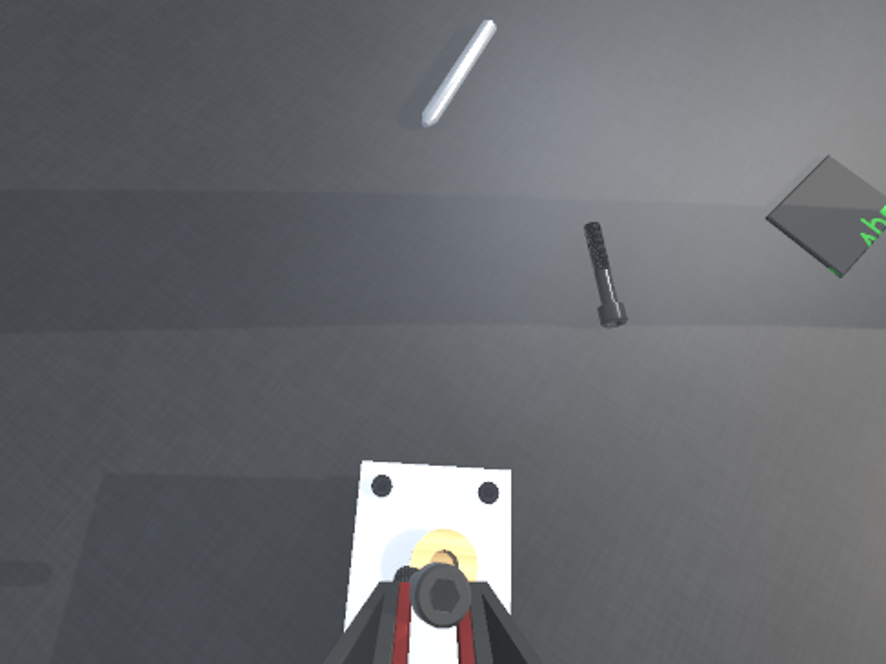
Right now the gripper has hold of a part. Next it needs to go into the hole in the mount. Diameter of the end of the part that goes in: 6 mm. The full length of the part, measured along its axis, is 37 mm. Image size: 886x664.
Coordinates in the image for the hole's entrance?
[444, 565]
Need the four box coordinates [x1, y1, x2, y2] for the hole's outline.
[429, 549, 458, 582]
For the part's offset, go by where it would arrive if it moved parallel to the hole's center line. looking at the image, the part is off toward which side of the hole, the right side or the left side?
the left side
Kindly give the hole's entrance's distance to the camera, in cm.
16.2 cm
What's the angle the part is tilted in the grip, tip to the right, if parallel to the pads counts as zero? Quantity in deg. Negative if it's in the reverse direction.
-12
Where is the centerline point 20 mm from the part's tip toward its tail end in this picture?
[424, 588]
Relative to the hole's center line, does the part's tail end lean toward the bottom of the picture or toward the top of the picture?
down
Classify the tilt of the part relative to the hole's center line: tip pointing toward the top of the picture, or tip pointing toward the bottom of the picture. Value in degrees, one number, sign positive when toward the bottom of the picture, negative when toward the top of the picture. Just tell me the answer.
-2
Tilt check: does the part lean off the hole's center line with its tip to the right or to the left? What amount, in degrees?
10° left
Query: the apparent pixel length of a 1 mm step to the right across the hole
4.4
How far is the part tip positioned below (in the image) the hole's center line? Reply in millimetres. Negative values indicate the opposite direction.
3
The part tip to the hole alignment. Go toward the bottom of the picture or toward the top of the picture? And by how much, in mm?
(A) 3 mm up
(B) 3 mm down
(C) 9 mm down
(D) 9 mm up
A
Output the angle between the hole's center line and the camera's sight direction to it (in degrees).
2
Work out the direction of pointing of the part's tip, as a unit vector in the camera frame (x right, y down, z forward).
[-0.20, 0.41, 0.89]
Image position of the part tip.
[406, 581]
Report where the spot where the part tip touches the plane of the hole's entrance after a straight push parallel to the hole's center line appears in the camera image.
[406, 580]
